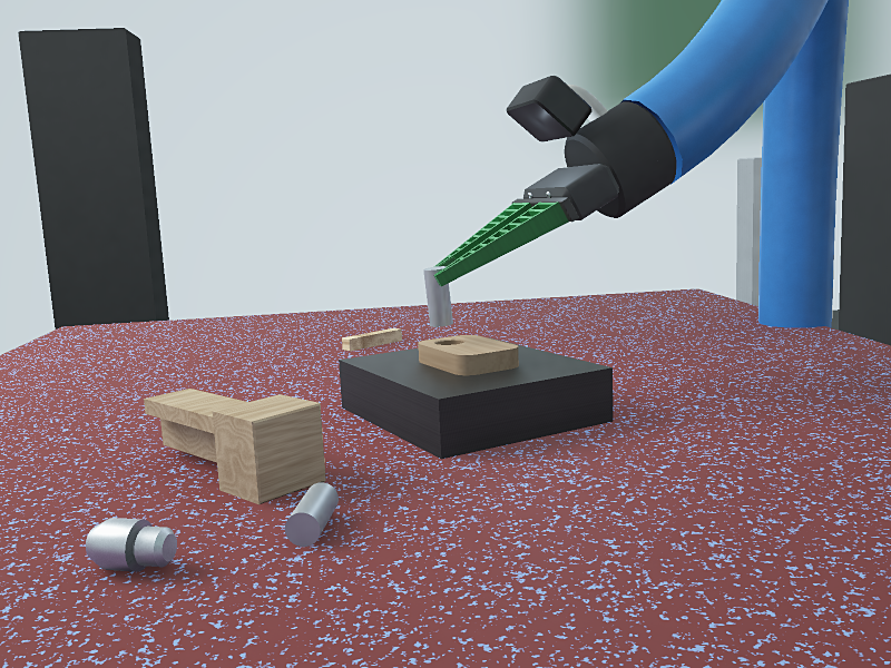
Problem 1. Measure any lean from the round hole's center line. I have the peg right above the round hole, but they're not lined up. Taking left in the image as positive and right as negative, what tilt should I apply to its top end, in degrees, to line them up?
-4°
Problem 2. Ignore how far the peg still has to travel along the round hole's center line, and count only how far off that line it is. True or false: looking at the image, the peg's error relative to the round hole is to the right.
False
